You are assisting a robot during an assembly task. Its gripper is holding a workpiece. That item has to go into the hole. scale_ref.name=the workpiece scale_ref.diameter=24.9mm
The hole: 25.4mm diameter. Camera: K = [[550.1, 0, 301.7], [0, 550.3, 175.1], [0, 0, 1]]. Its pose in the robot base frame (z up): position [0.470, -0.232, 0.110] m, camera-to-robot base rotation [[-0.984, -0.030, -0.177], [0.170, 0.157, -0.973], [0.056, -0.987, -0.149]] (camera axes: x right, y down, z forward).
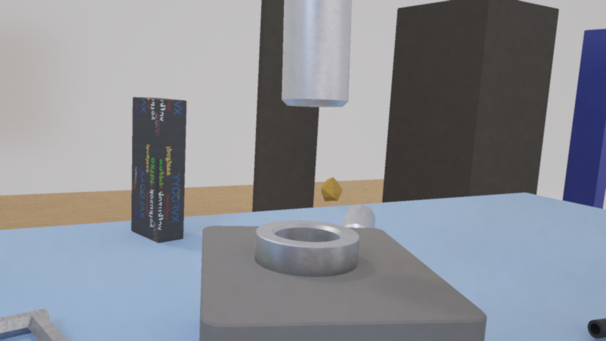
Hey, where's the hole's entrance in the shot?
(307, 232)

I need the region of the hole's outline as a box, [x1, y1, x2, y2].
[275, 224, 340, 241]

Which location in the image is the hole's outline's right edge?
(340, 234)

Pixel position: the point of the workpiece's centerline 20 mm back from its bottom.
(316, 51)

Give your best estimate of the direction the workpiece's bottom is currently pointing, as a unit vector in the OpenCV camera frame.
[-0.03, 1.00, 0.09]

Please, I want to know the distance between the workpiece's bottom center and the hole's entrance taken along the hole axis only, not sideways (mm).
49

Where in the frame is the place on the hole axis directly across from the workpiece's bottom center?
(315, 106)

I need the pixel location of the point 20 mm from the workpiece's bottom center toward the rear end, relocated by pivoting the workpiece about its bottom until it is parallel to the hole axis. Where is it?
(318, 51)

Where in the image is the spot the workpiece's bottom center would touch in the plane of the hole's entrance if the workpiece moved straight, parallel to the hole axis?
(307, 232)

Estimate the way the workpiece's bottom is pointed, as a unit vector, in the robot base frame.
[-0.02, 0.06, -1.00]

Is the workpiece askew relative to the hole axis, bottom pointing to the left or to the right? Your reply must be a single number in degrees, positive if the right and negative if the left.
2

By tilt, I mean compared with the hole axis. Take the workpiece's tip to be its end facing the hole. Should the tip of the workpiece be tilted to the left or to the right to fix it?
The tip should be tilted to the left.

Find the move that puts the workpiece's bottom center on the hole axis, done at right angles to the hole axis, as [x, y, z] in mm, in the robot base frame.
[-0.1, 0.0, 0.0]

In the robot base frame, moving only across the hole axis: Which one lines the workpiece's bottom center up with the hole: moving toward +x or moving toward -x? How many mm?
0 mm

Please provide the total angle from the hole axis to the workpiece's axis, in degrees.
4
